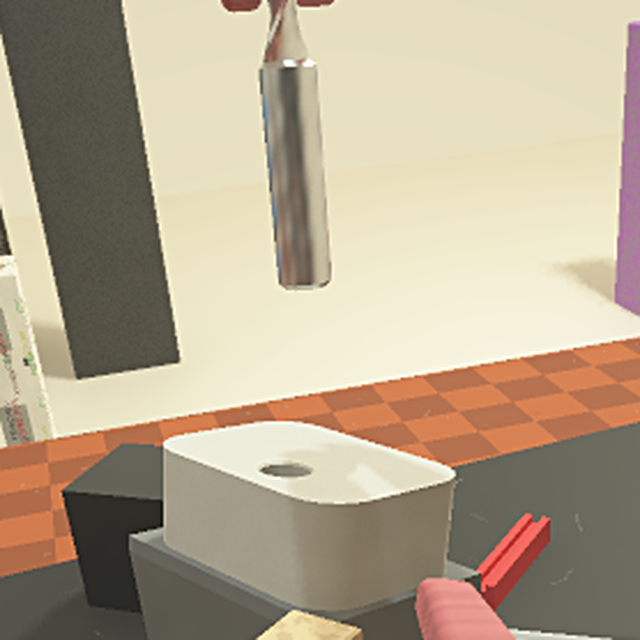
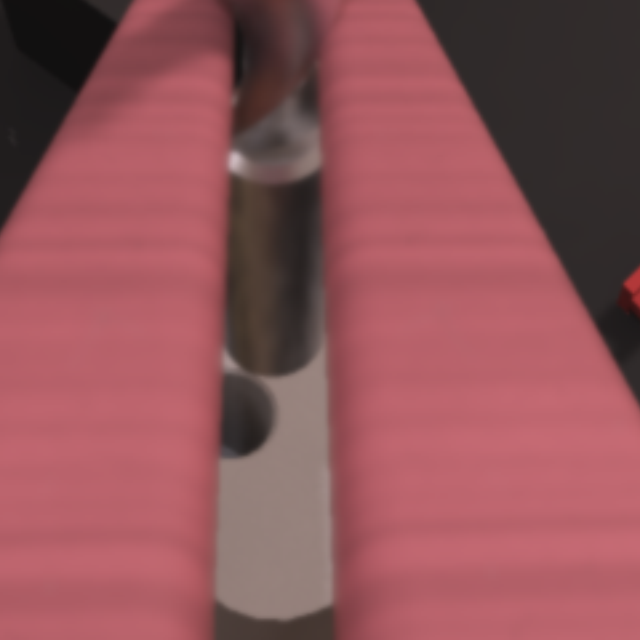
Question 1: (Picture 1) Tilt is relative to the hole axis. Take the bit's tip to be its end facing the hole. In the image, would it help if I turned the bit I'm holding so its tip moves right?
No
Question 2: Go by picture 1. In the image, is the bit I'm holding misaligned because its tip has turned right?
Yes
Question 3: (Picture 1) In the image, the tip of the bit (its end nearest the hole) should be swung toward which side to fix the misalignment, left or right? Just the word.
left
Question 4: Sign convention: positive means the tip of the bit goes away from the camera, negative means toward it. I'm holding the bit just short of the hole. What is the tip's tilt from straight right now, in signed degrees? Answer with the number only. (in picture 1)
3
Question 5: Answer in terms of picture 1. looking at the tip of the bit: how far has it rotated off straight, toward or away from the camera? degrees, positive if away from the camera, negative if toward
+3°
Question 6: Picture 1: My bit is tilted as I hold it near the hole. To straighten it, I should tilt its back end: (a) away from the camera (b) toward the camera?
a
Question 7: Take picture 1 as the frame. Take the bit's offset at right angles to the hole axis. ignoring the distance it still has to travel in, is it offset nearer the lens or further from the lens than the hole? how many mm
nearer the lens, 9 mm
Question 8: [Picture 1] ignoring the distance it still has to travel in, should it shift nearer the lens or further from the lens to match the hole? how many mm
further from the lens, 9 mm
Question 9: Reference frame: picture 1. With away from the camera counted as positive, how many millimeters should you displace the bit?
9 mm
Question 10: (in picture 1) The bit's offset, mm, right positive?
3 mm
